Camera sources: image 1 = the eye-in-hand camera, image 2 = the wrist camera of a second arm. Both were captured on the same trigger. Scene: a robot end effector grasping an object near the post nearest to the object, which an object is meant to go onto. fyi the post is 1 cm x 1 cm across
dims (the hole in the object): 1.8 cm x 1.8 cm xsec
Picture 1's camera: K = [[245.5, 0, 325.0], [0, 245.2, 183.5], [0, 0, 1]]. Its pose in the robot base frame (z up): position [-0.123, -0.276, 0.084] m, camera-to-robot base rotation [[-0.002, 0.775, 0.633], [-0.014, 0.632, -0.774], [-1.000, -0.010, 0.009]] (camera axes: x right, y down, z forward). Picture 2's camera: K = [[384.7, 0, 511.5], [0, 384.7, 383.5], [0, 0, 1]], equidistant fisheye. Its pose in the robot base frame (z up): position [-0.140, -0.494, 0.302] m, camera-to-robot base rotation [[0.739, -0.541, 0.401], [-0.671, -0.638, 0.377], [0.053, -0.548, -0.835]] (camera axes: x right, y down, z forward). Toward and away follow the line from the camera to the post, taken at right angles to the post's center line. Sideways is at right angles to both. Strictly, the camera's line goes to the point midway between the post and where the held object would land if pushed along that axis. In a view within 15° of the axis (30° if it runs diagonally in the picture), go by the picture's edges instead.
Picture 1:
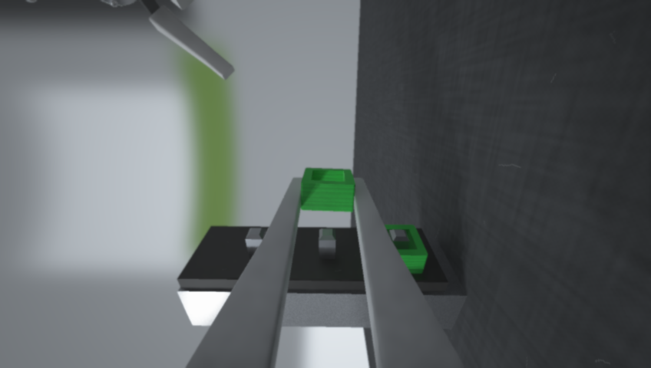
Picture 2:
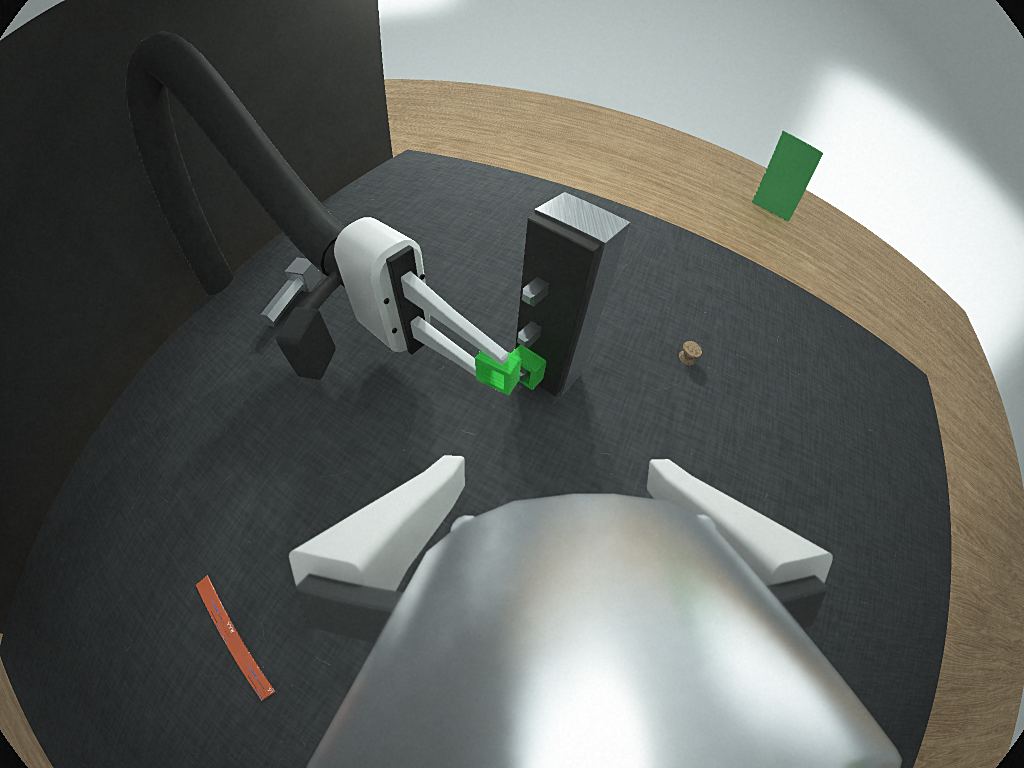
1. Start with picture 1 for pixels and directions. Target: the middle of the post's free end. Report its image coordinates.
(327, 232)

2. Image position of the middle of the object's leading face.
(327, 200)

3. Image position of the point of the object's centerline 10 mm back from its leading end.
(327, 184)

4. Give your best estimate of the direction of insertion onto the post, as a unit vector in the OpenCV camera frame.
[0.00, 0.86, 0.50]

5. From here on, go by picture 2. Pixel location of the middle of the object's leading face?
(503, 361)

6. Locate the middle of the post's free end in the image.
(521, 342)

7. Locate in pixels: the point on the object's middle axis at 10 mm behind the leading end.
(496, 371)

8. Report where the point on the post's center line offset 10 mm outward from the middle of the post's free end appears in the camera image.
(513, 350)

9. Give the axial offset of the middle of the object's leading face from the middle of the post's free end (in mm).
22.4

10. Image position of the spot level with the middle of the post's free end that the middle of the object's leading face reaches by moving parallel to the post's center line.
(522, 343)

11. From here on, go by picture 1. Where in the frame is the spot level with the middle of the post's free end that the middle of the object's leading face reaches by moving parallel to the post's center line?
(326, 230)

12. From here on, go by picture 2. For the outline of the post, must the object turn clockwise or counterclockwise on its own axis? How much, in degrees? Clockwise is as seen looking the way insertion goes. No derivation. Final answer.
0°

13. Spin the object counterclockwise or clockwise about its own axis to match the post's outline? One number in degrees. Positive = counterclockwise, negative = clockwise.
0

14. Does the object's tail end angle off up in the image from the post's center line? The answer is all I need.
No

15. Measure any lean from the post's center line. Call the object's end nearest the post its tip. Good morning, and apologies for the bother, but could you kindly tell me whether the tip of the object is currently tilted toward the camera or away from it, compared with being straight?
Away

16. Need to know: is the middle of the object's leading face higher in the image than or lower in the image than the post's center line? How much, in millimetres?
1.0 mm lower

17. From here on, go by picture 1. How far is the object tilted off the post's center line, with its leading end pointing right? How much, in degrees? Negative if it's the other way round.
-2

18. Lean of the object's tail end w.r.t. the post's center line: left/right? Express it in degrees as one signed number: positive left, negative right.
-2
